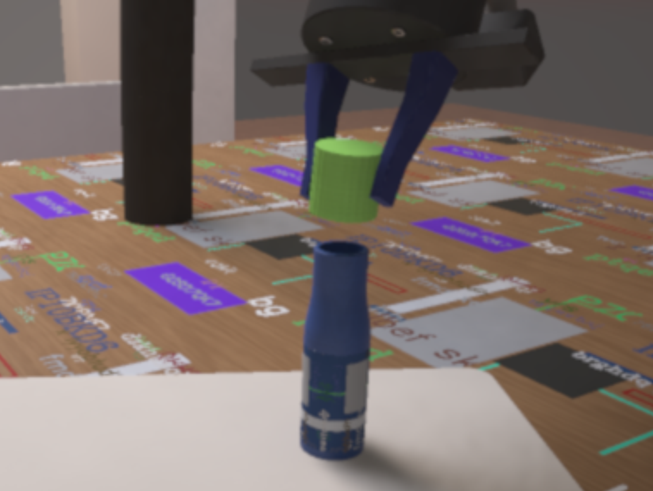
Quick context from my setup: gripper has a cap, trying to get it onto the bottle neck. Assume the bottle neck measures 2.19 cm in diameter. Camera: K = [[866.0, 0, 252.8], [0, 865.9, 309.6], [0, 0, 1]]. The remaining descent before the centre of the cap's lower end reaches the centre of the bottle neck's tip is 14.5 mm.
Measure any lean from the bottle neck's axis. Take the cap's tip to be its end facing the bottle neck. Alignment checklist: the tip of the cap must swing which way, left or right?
right

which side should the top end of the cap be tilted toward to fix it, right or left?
left

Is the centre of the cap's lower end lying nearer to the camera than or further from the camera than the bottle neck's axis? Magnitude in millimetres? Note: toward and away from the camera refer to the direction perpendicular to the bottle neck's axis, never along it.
Hard to tell from this view: probably between 3.0 mm nearer and 8.0 mm further. A closer look or another angle would help.

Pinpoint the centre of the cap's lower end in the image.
(342, 212)

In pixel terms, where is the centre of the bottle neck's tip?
(341, 247)

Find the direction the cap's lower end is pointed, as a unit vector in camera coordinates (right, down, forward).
[-0.07, 0.91, 0.41]

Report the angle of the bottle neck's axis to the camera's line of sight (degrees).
74°

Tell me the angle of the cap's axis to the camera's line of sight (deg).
73°

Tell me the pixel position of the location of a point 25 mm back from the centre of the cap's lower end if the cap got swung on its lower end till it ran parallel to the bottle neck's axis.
(346, 147)

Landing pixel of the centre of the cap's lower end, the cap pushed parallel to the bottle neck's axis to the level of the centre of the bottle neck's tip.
(341, 247)

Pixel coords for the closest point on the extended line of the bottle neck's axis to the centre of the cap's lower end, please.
(343, 211)
